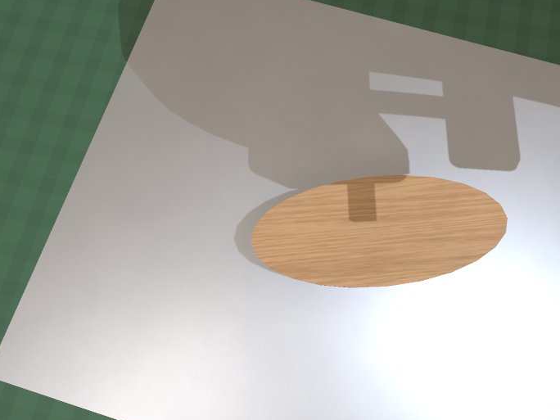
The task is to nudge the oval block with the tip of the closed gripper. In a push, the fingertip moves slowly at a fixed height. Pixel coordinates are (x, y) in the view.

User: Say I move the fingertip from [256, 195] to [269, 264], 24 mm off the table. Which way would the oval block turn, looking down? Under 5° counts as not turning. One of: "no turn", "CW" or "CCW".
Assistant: CCW
